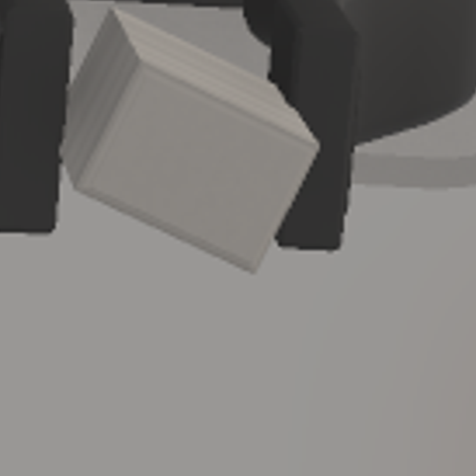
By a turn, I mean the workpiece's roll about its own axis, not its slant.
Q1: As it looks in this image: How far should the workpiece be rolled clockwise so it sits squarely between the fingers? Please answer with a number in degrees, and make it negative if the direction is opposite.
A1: -22
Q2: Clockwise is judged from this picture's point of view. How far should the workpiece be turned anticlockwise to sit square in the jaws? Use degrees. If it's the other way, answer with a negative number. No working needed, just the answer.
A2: 22
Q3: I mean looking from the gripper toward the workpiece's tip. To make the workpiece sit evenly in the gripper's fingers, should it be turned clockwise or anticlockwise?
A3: clockwise
